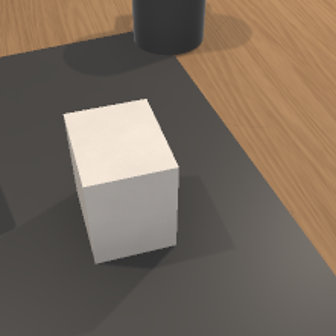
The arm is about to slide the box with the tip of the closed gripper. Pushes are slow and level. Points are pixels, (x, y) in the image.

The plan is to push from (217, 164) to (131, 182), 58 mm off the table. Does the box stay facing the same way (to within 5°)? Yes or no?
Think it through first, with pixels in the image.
In the image, it goes mostly left.
The center of mass is at (121, 180). Projected to the push's height, it's at (118, 153).
The push's line passes below the center of mass.
Pushing left, below the center of mass, turns it clockwise.
Answer: No
